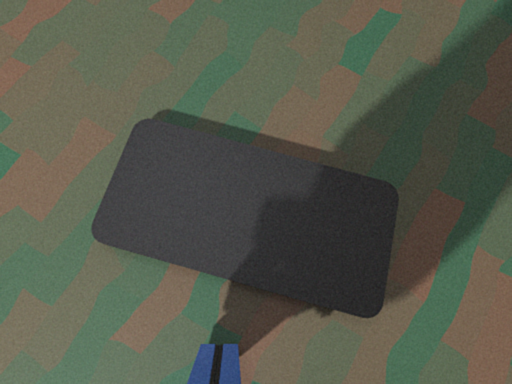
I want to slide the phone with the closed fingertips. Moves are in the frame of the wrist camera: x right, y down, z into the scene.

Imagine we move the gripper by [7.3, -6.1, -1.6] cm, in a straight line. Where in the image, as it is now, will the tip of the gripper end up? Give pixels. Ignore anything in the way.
[397, 221]

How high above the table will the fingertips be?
3.9 cm

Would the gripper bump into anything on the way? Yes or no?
No
